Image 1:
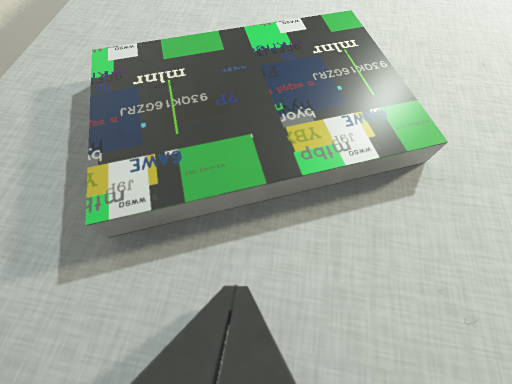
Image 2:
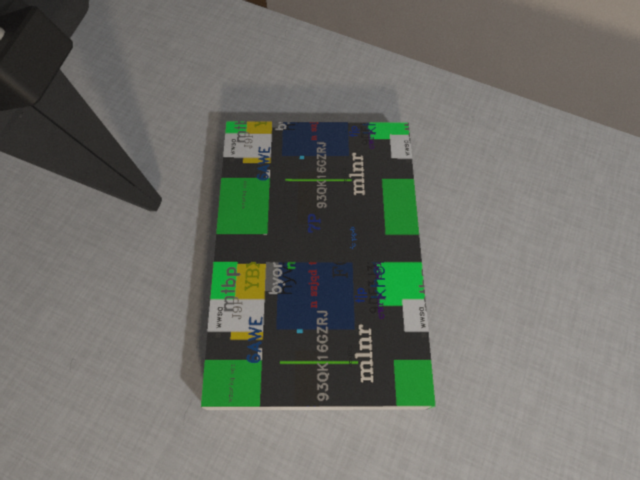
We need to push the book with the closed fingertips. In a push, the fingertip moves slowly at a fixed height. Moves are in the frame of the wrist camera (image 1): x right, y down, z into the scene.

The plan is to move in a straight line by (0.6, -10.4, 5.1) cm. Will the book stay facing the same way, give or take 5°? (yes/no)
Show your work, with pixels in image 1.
The push goes from (236, 290) to (249, 120).
In image 1, it goes mostly up.
The center of mass is at (251, 103).
The push's line passes through the center of mass.
Pushing up, through the center of mass, slides it with almost no turn.
Answer: yes
